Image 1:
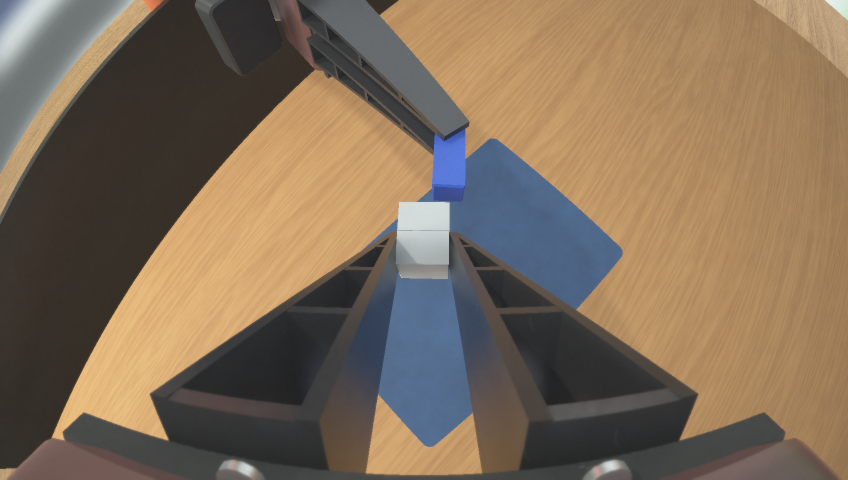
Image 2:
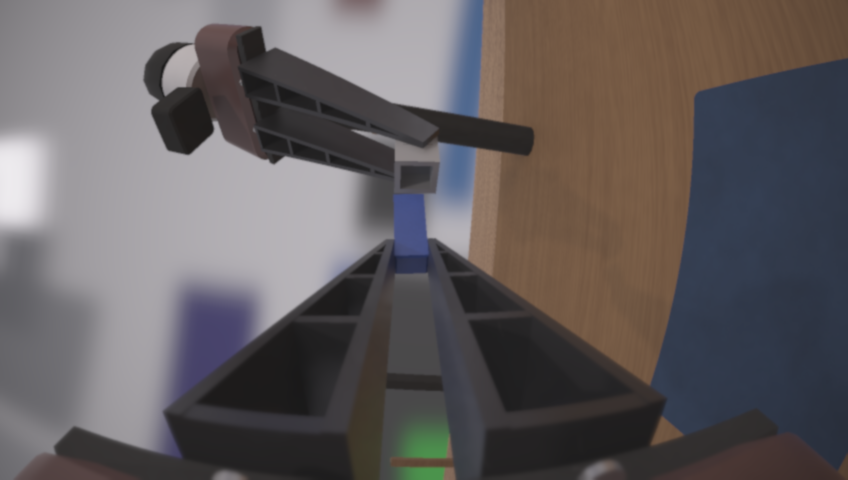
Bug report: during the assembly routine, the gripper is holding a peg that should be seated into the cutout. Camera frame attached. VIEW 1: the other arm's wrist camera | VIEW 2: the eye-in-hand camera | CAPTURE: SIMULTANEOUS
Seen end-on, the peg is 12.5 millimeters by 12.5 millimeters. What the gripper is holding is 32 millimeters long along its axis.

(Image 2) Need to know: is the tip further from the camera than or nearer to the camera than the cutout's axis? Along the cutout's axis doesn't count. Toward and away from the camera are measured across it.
Further
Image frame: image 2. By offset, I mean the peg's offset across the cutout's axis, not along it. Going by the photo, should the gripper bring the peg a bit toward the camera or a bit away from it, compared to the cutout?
A bit toward the camera, 8 mm.
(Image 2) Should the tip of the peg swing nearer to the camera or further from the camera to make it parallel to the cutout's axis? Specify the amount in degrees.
1.4° further
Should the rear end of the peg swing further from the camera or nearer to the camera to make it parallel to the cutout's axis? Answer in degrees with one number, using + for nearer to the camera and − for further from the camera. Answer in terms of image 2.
1.4
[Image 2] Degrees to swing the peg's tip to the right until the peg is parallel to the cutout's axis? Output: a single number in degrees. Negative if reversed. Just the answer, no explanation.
1.2
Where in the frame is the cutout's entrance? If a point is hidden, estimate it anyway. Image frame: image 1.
(425, 212)
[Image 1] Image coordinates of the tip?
(447, 194)
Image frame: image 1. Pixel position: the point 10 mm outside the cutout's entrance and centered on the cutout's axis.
(426, 190)
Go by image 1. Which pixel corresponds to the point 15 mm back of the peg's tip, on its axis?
(448, 162)
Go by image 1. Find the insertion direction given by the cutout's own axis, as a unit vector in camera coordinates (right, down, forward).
[-0.04, 0.93, -0.36]
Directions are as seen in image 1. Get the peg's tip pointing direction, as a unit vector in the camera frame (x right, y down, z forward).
[-0.06, 0.92, -0.38]
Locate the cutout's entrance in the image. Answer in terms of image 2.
(416, 177)
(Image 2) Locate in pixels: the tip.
(408, 202)
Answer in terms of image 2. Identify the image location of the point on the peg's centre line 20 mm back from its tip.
(410, 240)
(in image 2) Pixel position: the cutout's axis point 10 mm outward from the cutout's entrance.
(416, 194)
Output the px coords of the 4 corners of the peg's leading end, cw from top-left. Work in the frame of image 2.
(395, 194), (421, 193), (420, 211), (396, 211)
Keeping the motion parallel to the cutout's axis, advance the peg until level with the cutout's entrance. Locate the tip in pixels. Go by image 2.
(408, 192)
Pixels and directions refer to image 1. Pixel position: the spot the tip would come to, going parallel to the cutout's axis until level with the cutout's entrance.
(447, 209)
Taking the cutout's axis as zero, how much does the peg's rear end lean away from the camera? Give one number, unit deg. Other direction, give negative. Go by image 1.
1.2
